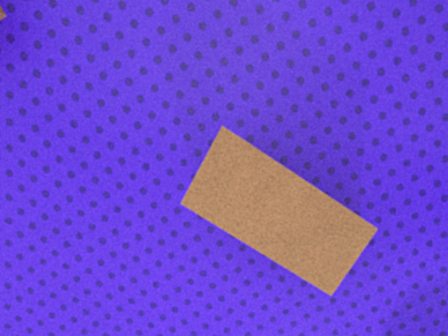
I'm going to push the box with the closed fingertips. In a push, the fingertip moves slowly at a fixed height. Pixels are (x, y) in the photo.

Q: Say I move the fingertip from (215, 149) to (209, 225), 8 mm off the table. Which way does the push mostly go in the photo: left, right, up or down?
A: down

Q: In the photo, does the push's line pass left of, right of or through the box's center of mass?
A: Left of it

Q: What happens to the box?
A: It slides, and turns counterclockwise by about 20° (seen from above).
